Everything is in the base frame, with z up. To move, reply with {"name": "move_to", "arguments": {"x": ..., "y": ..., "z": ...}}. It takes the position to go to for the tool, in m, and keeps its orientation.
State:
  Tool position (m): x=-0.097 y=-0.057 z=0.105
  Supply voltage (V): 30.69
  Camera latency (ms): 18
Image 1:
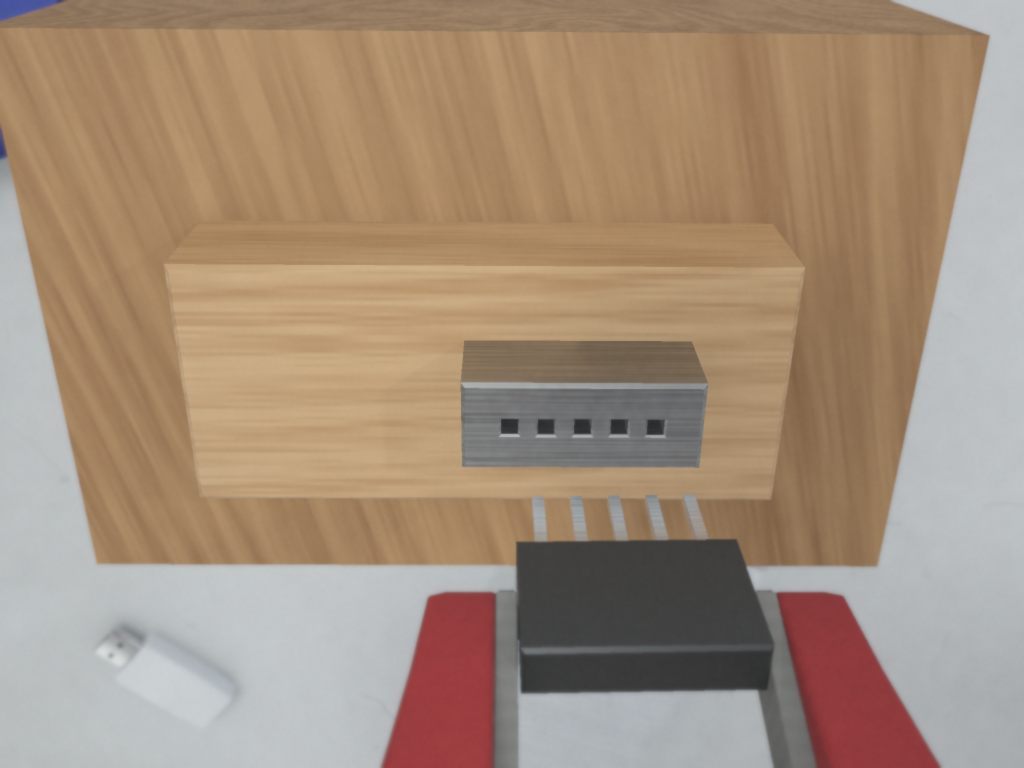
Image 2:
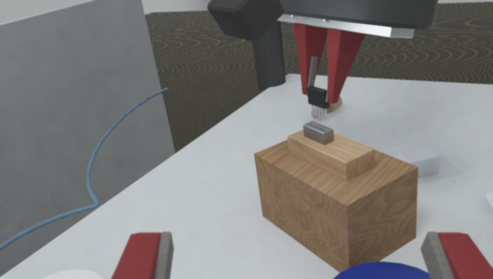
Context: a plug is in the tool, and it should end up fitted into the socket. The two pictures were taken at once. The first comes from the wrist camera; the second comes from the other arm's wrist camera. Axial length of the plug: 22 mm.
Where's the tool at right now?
x=-0.097 y=-0.057 z=0.105
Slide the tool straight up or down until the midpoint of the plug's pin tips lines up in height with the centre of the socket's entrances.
{"name": "move_to", "arguments": {"x": -0.097, "y": -0.057, "z": 0.099}}
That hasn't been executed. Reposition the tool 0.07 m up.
{"name": "move_to", "arguments": {"x": -0.097, "y": -0.057, "z": 0.175}}
